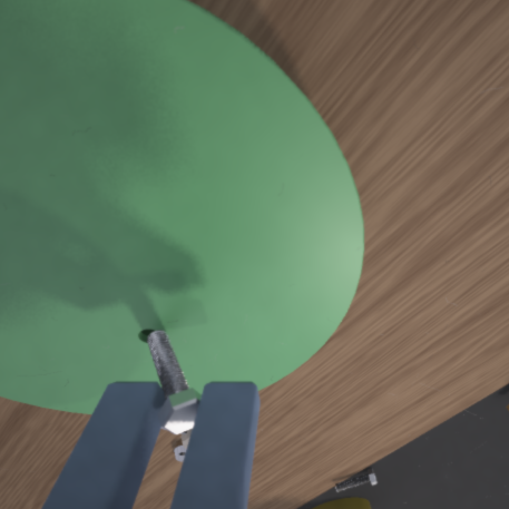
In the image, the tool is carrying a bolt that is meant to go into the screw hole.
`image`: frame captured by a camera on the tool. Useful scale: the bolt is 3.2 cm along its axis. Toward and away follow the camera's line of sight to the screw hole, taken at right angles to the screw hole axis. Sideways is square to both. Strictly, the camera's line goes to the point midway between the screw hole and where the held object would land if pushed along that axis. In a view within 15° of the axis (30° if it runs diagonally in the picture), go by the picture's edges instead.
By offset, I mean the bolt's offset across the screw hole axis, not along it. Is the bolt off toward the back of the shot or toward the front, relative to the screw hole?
Toward the front
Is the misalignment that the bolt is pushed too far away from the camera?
No
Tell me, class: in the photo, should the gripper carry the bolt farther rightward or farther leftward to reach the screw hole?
It should carry it farther leftward.
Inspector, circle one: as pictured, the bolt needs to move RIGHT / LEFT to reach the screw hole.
Left
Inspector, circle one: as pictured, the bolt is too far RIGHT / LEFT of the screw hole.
Right
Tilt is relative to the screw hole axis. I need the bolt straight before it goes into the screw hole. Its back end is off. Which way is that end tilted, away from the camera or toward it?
Toward the camera.
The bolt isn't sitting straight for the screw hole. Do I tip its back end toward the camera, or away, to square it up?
Away
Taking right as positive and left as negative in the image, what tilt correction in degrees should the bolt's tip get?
19°
